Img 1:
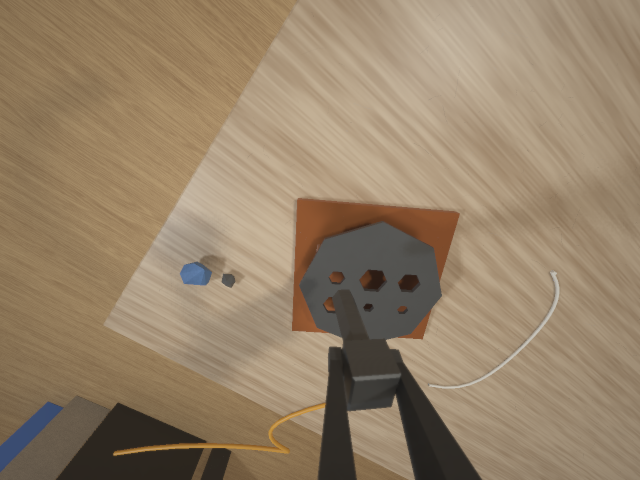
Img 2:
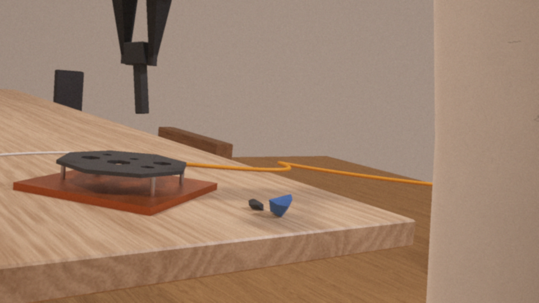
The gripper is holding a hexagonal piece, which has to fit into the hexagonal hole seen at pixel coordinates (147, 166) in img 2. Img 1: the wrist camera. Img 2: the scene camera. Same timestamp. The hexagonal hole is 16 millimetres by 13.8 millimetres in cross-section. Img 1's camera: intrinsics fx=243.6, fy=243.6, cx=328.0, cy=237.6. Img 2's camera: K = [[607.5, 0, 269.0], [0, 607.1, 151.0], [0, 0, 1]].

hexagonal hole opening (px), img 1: [336, 278]
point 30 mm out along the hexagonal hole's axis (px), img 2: [149, 138]
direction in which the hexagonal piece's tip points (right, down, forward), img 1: [-0.15, -0.40, 0.91]
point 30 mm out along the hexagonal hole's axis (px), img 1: [338, 297]

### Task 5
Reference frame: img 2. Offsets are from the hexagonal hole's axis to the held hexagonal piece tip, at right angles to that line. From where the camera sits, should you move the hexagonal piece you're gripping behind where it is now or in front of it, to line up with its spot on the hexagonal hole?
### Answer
Behind

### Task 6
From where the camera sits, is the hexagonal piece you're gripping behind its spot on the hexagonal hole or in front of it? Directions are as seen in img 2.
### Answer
In front
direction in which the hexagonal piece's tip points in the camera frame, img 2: [0.03, 1.00, 0.07]
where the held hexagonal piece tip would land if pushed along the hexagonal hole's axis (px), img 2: [138, 169]
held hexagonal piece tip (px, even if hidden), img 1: [342, 297]
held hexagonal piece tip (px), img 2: [142, 113]

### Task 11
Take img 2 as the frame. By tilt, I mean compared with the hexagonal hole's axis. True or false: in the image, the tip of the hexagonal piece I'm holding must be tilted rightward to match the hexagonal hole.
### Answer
False

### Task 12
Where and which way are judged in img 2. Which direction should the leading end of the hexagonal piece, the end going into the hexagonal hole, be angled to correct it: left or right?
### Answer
left
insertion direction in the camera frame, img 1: [0.00, -0.37, 0.93]

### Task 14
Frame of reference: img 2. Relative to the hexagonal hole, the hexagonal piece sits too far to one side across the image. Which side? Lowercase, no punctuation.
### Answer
left
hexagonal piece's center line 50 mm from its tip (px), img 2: [139, 63]

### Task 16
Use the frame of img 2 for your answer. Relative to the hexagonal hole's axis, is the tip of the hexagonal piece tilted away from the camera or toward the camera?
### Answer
toward

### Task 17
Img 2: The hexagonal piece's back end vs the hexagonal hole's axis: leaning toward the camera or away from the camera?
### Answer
away
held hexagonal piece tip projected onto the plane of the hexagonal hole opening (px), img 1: [339, 260]
